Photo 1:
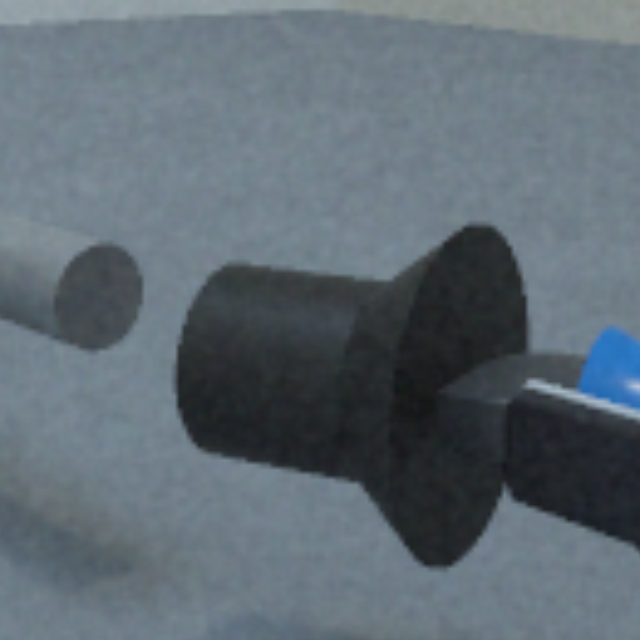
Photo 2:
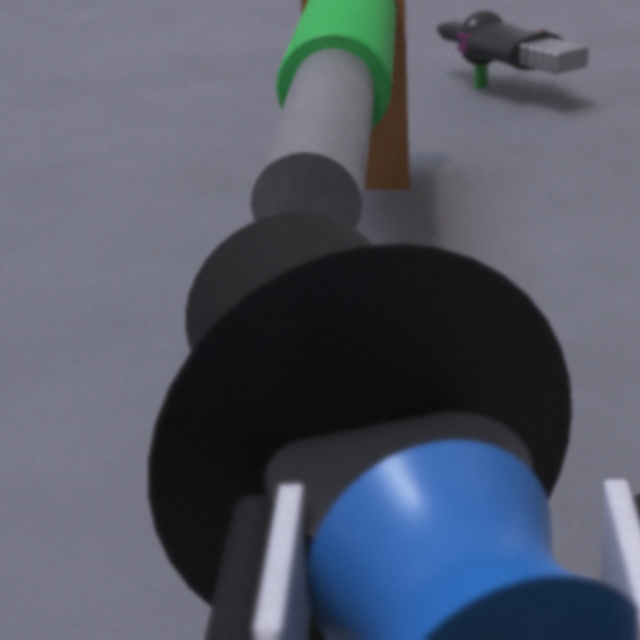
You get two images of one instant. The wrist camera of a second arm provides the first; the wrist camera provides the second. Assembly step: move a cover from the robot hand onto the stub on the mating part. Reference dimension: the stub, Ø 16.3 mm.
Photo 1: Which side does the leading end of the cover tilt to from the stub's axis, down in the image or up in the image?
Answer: Down
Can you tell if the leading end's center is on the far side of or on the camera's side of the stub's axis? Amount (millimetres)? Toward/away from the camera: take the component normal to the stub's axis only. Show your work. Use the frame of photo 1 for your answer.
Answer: Photo 1: leading end at (226, 358), stub at (99, 297)
Photo 2: leading end at (290, 310), stub at (306, 204)
Let g be the gap along the axis, d the offset away from photo 1's camera, and s the offset downward in photo 1
s ≈ 2.4 mm
In photo 1 it looks 18.9 mm out along the axis: 0.61 g + 0.79 d - 0.01 s = 18.9
In photo 2 it looks 1.0 mm across the axis (right is positive): 0.99 d - 0.15 s = 1.0
Solving: g = 29.2 mm, d = 1.4 mm
Answer: Far side, 1.4 mm
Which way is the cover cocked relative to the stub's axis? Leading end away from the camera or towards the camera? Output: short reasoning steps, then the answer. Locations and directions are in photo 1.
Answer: If it were straight, the cover would be seen about 43° from end-on
It's seen about 60° from end-on
Its tail end leans 60 - 43 = 17° away from the camera, so its leading end points towards the camera
Answer: Towards
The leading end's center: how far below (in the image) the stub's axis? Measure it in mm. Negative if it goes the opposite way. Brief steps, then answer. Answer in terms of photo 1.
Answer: Leading end at (226, 358), stub at (99, 297)
Gap along the axis ≈ 28.9 mm
Pushed straight on, it lands at (101, 315)
Its miss has a component of 16.1 px down in the image
Scale that way ≈ 6.71 px/mm
Offset = 16.1 / 6.71 = 2.4 mm
Answer: 2.4
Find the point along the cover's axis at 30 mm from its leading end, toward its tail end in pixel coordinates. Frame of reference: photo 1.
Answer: (432, 391)
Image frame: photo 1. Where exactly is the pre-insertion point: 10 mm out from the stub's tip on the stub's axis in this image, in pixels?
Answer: (140, 311)
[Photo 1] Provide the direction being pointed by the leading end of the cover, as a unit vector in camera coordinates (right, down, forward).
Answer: [-0.81, -0.10, 0.57]
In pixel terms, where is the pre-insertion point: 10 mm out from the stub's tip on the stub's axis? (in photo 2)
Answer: (300, 231)
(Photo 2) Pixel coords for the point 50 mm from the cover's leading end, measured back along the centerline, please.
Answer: (426, 546)
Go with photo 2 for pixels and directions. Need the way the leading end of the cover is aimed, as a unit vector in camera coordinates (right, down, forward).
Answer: [-0.31, -0.27, 0.91]
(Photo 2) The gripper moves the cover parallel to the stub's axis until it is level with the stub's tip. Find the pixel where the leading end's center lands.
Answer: (309, 222)
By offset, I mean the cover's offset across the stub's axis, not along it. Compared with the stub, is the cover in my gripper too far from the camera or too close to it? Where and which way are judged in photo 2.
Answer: It's too far from the camera.
